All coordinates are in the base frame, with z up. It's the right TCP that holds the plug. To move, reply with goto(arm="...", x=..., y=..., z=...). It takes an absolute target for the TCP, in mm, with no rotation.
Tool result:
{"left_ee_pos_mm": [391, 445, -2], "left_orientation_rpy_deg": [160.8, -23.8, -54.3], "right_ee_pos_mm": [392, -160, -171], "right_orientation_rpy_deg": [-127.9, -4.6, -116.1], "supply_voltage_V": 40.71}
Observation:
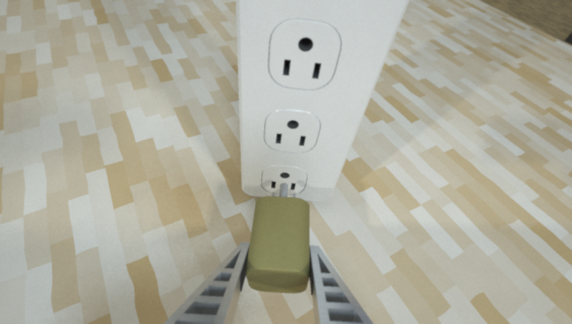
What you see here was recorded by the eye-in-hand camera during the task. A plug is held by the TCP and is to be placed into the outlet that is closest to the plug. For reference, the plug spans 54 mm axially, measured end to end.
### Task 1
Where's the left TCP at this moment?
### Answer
[391, 445, -2]

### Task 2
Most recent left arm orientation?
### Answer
[160.8, -23.8, -54.3]
